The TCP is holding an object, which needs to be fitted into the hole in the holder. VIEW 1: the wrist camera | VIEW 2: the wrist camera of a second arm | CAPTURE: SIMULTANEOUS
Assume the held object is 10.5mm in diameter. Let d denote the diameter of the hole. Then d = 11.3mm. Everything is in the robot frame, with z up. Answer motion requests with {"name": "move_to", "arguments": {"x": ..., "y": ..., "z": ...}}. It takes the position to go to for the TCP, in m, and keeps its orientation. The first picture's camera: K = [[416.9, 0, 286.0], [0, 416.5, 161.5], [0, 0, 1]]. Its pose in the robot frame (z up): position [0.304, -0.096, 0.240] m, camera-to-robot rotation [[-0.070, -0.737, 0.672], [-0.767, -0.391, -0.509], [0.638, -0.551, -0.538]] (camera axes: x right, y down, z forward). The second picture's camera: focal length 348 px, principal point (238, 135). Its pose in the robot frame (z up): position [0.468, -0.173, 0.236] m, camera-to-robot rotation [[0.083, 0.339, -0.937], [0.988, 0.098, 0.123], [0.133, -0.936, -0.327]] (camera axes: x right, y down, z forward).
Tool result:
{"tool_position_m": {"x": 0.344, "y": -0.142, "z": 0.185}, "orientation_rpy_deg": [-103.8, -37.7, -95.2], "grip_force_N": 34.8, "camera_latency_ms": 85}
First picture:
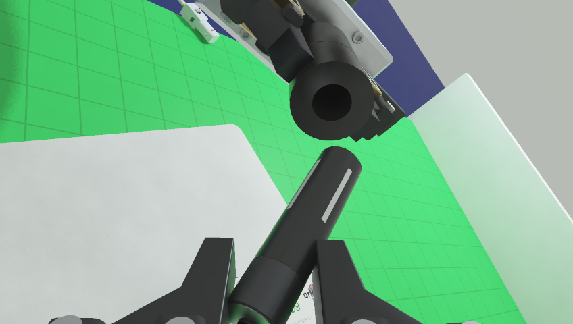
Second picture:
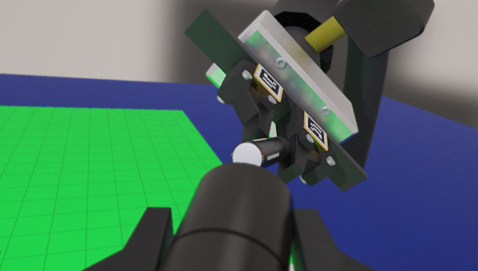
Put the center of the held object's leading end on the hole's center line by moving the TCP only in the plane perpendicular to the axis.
{"name": "move_to", "arguments": {"x": 0.345, "y": -0.139, "z": 0.189}}
